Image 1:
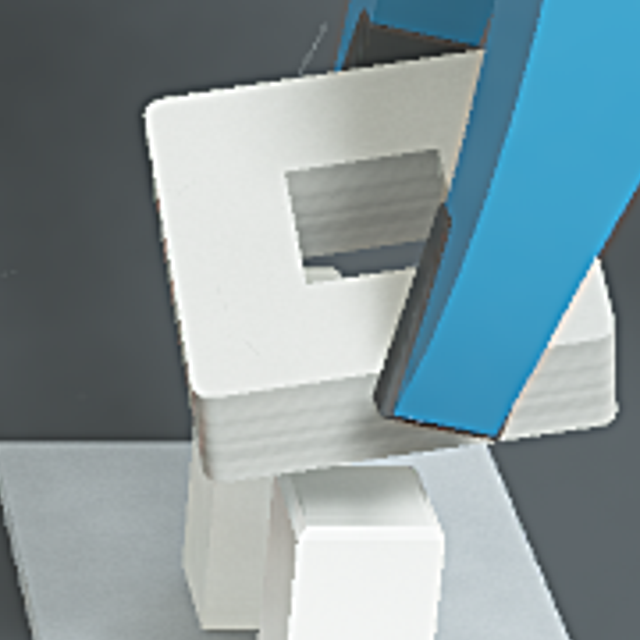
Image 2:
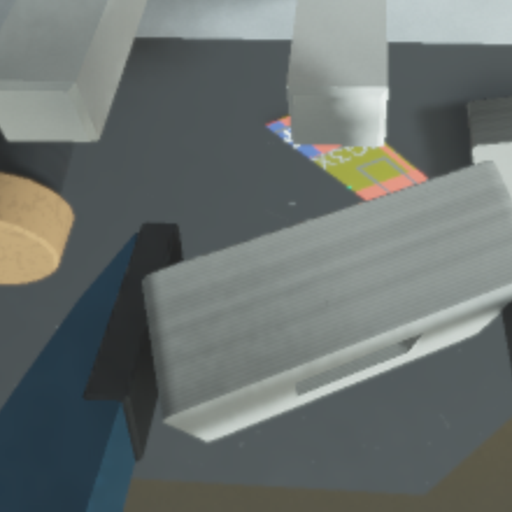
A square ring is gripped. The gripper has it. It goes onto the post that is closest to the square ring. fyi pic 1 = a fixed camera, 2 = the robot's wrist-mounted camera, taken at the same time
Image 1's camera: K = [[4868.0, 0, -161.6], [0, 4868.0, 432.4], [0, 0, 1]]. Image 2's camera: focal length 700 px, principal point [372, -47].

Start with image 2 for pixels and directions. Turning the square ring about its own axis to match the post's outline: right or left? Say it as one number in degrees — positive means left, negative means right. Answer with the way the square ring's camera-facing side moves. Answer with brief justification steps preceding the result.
Across its leading end, its midline runs from [169, 314] to [465, 210]
Matched to the post, that would run from [169, 315] to [466, 209]
So it's rolled about 1° right
Final answer: 1
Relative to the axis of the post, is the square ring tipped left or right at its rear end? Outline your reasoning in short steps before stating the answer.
Leading end at [325, 259]
10 mm back along its center line: [343, 317]
If it were straight, that would be at [322, 317]
The difference has a component of 20.3 px right
At about 5.81 px/mm, that's 20.3 / 5.81 = 3.5 mm
Its rear end leans asin(3.5 / 10) = 20° that way, so its leading end points left
Final answer: right
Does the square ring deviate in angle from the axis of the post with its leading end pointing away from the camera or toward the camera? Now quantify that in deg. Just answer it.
12 deg toward
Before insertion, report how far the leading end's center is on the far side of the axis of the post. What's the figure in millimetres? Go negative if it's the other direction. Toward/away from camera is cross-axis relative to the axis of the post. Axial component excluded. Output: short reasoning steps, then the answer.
Image 2: leading end at [325, 259], post at [337, 122]
Image 1: leading end at [379, 303], post at [359, 495]
Let g be the gap along the axis, d the offset away from image 2's camera, and s the offset to the right in image 2
s ≈ -0.8 mm
In image 2 it looks 24.3 mm out along the axis: 0.82 g + 0.57 d = 24.3
In image 1 it looks 0.1 mm across the axis (right is positive): -0.98 d + 0.18 s = 0.1
Solving: g = 29.8 mm, d = -0.2 mm
Final answer: -0.2
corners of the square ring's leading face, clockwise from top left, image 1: [153, 189], [545, 129], [619, 424], [205, 486]
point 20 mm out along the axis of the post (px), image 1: [372, 369]
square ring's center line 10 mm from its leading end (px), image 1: [375, 254]
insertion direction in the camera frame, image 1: [-0.04, 0.88, 0.47]
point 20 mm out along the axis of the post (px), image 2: [332, 209]
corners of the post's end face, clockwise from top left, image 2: [293, 95], [380, 97], [378, 146], [297, 145]
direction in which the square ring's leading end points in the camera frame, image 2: [-0.33, -0.77, 0.55]
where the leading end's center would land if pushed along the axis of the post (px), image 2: [333, 121]
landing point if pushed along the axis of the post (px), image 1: [360, 492]
